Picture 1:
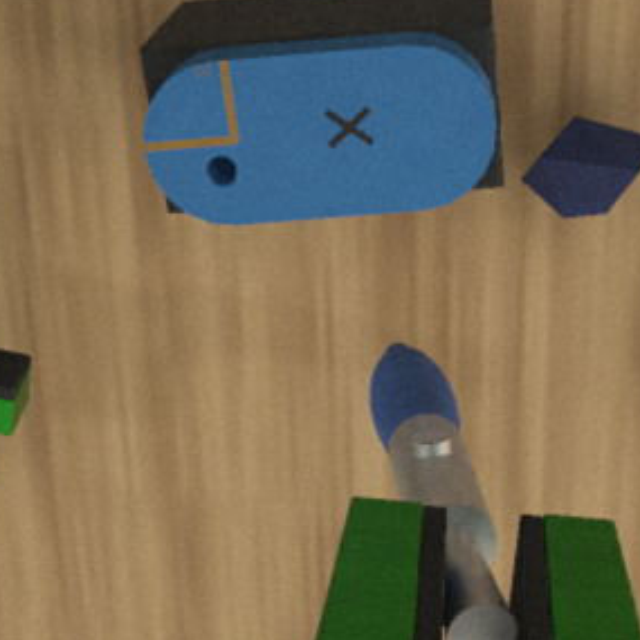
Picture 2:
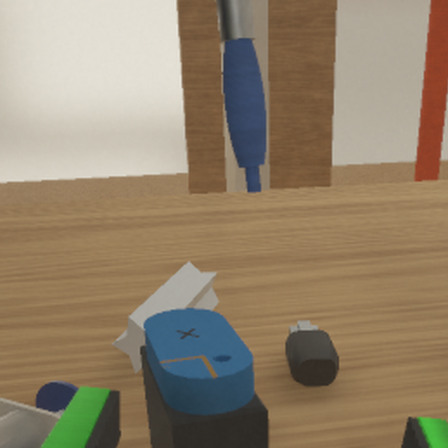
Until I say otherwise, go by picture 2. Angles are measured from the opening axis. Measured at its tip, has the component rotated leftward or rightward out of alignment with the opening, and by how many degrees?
Rightward, 5°
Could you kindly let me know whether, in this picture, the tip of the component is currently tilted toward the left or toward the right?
The tip is tilted toward the right.
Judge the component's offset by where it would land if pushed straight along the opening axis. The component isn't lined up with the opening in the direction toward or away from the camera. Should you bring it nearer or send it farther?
Nearer
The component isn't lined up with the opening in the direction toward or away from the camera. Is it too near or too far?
Too far
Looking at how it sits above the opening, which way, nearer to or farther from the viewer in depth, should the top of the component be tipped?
Toward the viewer
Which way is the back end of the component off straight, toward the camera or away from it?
Away from the camera, by 7°.
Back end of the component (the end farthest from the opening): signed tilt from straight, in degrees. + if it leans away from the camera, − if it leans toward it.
7°
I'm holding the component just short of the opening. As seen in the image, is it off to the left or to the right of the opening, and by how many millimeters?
To the right, 9.3 mm
